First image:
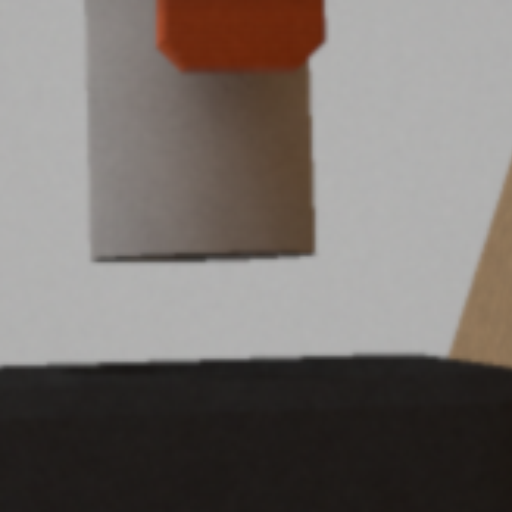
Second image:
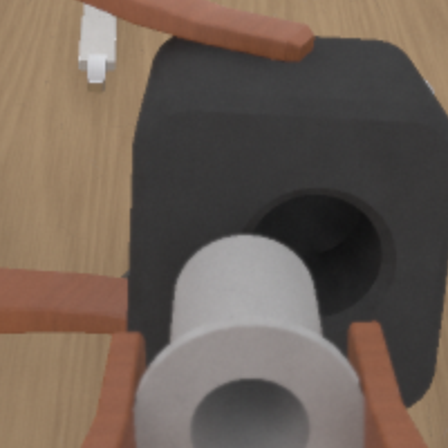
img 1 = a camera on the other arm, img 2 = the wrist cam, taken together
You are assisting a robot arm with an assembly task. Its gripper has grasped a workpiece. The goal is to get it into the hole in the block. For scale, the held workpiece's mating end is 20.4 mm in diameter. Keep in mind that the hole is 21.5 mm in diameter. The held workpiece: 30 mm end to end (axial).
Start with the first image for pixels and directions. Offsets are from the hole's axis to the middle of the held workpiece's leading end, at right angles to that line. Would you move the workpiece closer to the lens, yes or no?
No

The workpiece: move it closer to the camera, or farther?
Farther

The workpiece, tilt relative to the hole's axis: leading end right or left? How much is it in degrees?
0°

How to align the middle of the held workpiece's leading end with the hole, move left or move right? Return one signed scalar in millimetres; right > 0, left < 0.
-1

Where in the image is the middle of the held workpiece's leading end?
(203, 257)

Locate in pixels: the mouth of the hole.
(190, 367)

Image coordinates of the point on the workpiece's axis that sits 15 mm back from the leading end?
(198, 93)

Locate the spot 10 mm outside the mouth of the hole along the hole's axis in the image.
(187, 265)

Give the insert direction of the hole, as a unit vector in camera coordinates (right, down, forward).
[0.03, 1.00, -0.08]

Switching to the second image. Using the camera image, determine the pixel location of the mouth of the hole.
(315, 263)

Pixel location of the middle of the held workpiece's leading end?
(244, 299)

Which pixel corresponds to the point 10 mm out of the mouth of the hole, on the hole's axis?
(321, 296)

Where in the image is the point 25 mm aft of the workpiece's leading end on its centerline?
(249, 406)

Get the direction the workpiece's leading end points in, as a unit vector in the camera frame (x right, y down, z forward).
[-0.02, -0.26, 0.96]

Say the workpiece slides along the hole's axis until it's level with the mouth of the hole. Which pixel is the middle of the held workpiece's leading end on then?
(243, 265)

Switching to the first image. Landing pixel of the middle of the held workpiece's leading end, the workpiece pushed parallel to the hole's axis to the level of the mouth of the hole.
(206, 371)

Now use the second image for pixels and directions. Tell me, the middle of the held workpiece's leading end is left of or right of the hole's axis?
left

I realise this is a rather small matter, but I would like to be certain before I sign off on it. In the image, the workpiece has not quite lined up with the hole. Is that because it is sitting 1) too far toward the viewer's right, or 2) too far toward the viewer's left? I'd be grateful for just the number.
2
